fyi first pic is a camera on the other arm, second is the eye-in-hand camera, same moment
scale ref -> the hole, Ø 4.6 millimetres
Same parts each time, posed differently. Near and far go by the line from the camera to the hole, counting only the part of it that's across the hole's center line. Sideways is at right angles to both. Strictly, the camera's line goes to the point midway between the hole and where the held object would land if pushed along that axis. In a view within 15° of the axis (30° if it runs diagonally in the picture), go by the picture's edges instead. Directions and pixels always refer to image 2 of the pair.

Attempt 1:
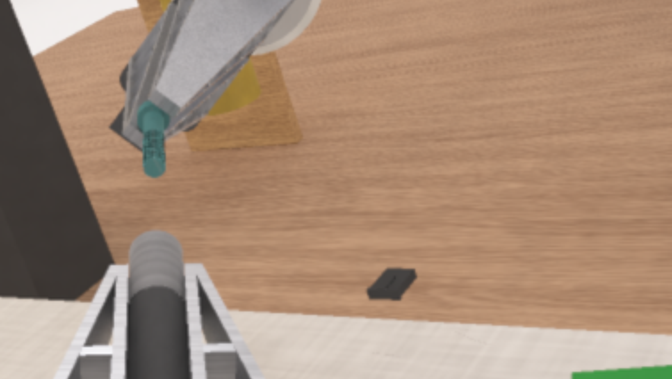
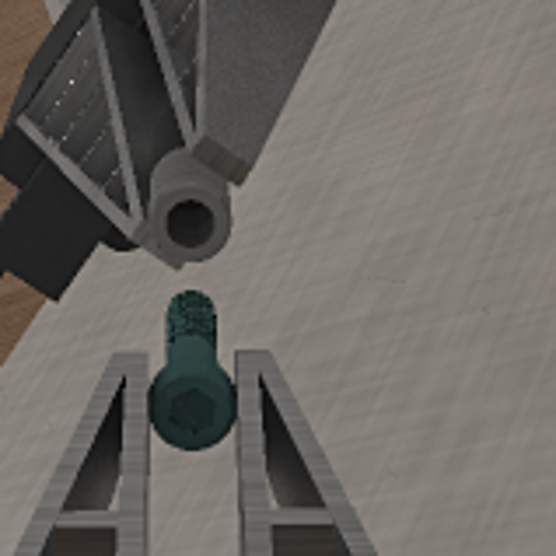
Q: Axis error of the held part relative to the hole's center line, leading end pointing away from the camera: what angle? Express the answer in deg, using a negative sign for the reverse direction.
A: 0
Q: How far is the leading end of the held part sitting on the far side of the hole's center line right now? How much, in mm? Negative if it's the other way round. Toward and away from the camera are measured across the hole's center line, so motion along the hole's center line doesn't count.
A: 0
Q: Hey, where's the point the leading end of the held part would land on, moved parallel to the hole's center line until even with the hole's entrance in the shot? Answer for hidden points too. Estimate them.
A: [190, 223]
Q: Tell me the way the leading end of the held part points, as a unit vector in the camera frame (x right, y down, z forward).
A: [0.01, -0.20, 0.98]

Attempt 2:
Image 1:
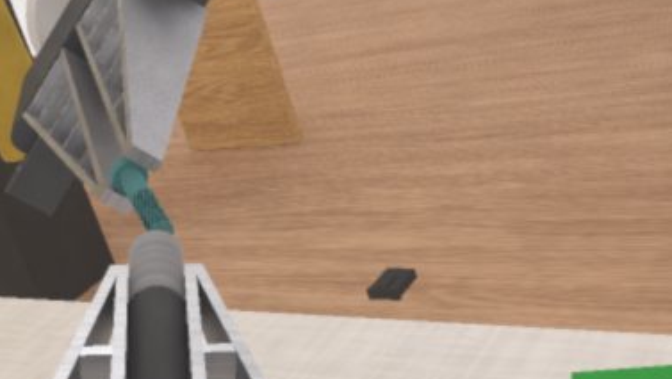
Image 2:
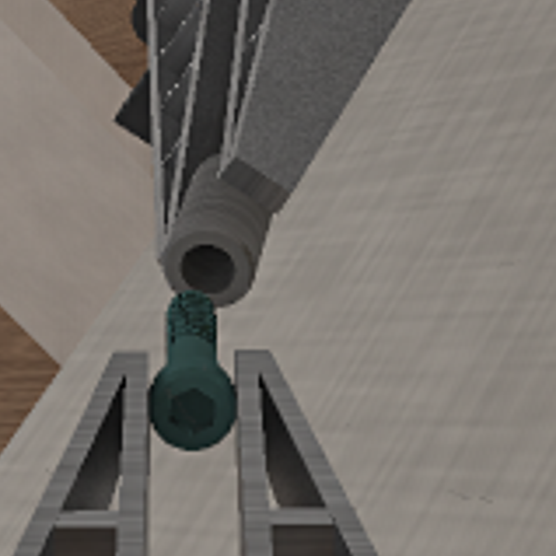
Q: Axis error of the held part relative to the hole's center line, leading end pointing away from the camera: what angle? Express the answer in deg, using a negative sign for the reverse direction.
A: 14
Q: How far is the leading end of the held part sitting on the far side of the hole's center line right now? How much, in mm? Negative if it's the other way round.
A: 1
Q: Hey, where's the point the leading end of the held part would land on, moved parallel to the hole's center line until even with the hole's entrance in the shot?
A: [202, 279]
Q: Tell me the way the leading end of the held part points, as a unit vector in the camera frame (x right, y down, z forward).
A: [0.01, -0.20, 0.98]

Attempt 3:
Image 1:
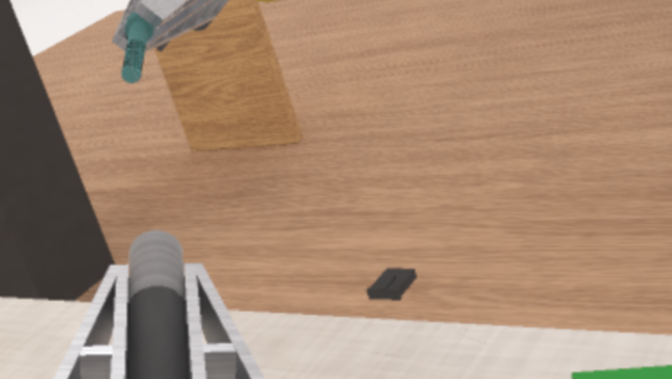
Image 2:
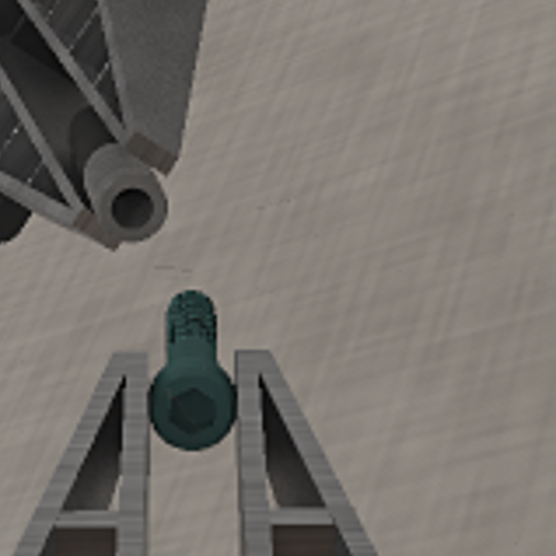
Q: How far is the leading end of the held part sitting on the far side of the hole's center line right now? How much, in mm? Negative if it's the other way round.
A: -7
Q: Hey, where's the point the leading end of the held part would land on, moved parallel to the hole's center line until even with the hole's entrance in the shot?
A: [115, 152]
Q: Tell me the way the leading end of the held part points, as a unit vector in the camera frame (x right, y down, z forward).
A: [0.01, -0.20, 0.98]

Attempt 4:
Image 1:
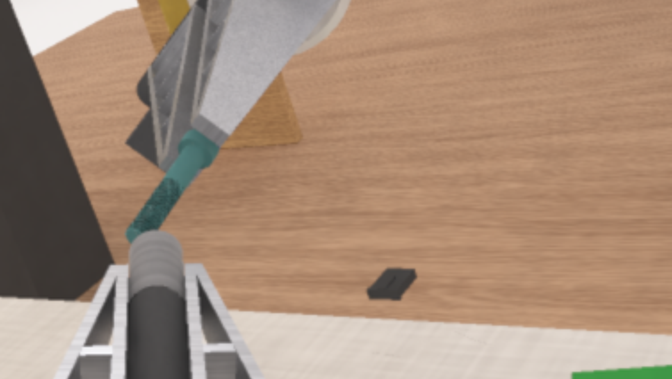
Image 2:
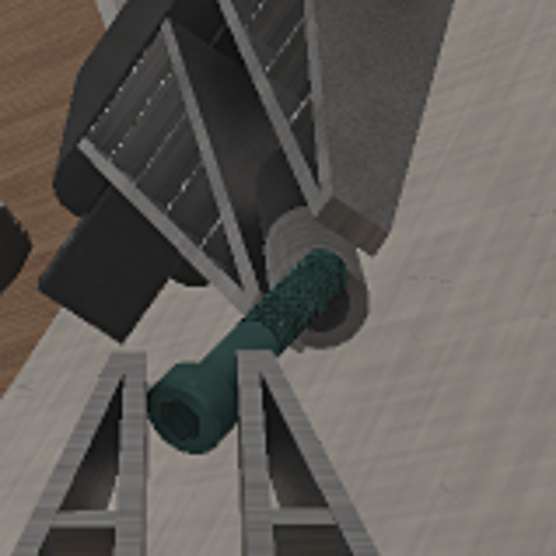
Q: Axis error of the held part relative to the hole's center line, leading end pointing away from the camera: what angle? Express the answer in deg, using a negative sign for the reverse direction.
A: -8
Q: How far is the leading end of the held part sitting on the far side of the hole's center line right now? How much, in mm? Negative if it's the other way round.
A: -3
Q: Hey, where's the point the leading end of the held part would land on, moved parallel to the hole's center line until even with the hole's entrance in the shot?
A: [326, 264]
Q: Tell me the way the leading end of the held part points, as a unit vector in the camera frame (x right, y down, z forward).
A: [0.52, -0.41, 0.75]

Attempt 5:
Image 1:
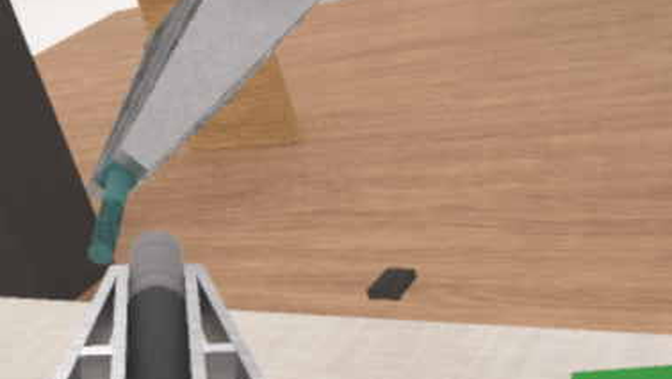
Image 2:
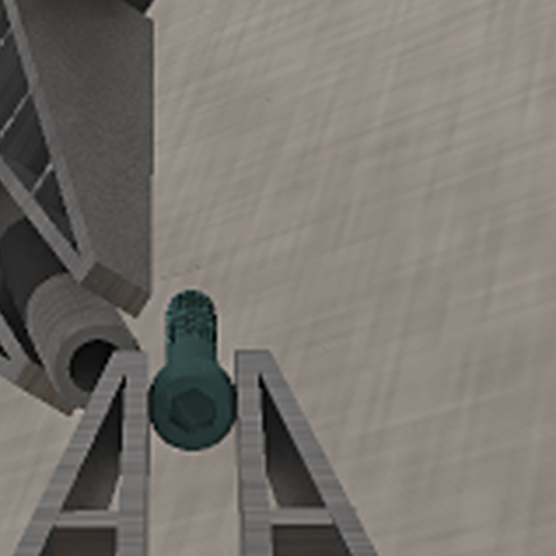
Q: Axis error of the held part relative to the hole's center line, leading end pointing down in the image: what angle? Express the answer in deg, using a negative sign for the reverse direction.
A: -1
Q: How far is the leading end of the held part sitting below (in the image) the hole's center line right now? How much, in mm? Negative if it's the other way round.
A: -5
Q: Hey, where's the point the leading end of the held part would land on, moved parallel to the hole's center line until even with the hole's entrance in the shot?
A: [181, 299]
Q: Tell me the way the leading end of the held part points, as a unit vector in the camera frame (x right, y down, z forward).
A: [0.01, -0.20, 0.98]

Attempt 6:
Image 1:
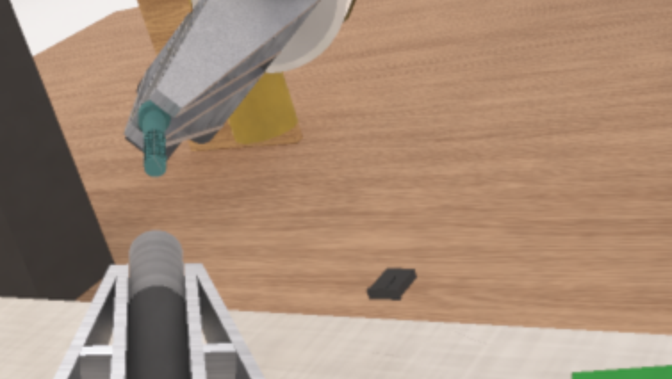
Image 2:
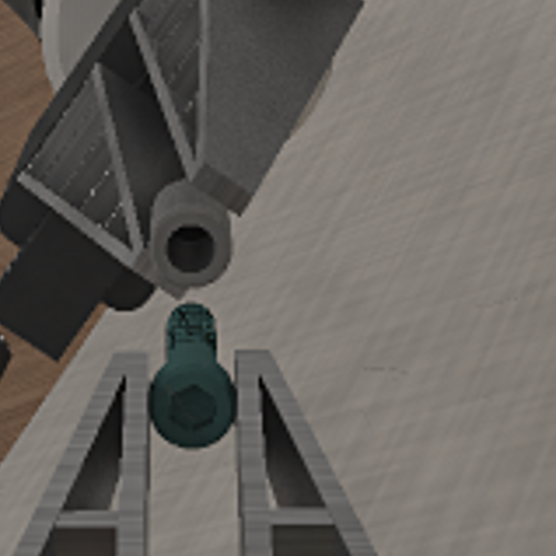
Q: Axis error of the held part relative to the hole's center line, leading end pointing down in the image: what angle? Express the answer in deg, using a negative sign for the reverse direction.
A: 0
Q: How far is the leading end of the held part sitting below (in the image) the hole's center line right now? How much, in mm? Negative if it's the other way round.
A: 0
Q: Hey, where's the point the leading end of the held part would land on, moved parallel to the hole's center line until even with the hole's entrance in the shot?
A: [190, 250]
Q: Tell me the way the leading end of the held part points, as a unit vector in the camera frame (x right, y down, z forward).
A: [0.01, -0.15, 0.99]
